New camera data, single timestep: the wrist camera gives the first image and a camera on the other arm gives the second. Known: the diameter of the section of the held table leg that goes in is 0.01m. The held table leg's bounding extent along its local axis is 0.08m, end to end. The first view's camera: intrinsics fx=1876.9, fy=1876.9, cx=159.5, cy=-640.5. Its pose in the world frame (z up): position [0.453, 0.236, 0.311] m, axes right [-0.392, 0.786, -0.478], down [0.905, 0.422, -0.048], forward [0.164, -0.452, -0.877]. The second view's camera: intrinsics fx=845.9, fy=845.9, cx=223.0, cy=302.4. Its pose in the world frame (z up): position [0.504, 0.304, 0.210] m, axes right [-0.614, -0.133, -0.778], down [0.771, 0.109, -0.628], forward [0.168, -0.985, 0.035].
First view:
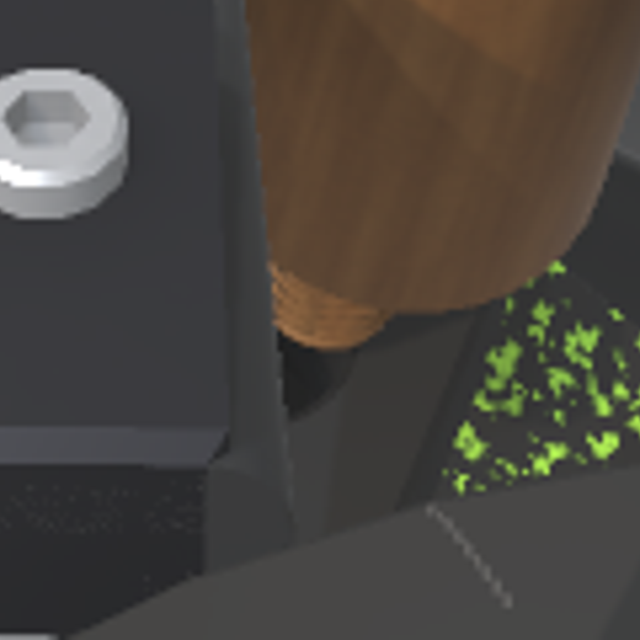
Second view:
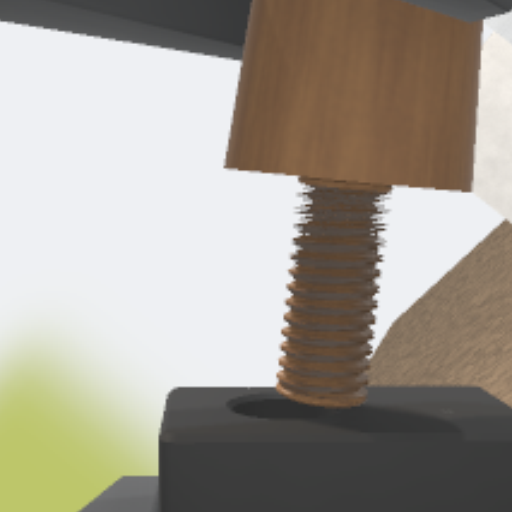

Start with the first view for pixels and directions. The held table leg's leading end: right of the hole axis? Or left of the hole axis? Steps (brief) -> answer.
Tip at (322, 273), hole at (261, 315)
Gap along the axis ≈ 1.7 mm
Pushed straight in, it lands at (320, 283)
Its miss has a component of 54.6 px right
Scale that way ≈ 15.89 px/mm
Offset = 54.6 / 15.89 = 3.4 mm
Answer: right
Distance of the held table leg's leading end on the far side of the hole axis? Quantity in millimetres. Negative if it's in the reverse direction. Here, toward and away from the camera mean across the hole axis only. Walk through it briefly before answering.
The first view: tip at (322, 273), hole at (261, 315)
The second view: tip at (320, 394), hole at (284, 405)
Let g be the gap along the axis, d the offset away from the first view's camera, and s the offset to the right in the first view
s ≈ 3.4 mm
In the first view it looks 3.0 mm out along the axis: 0.36 g + 0.93 d - 0.03 s = 3.0
In the second view it looks 1.2 mm out along the axis: 0.97 g + 0.09 d - 0.21 s = 1.2
Solving: g = 1.7 mm, d = 2.7 mm
Answer: 2.7
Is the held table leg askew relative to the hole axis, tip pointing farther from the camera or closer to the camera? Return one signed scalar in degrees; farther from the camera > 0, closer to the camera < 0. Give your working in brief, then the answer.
If it were straight, the held table leg would be seen about 22° from end-on
It's seen about 27° from end-on
Its back end leans 27 - 22 = 5° farther from the camera, so its tip points closer to the camera
Answer: -5
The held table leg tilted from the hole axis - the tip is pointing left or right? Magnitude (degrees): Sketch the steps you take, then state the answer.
Tip at (322, 273)
30 mm back along its center line: (411, 10)
If it were straight, that would be at (361, 38)
The difference has a component of 46.1 px right
At about 19.11 px/mm, that's 46.1 / 19.11 = 2.4 mm
Its back end leans asin(2.4 / 30) = 5° that way, so its tip points left
Answer: 5° left
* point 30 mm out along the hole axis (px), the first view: (288, 88)
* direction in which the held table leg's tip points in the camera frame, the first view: [-0.10, 0.77, 0.63]
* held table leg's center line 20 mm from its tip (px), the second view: (342, 206)
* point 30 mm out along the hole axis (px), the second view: (286, 125)
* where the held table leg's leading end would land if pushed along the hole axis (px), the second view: (320, 410)
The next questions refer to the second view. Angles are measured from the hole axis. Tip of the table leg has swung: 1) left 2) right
1
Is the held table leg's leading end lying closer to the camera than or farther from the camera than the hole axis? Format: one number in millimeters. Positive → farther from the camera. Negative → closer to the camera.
-2.0
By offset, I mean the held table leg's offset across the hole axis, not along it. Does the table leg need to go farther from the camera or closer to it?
Farther from the camera, by 2.0 mm.
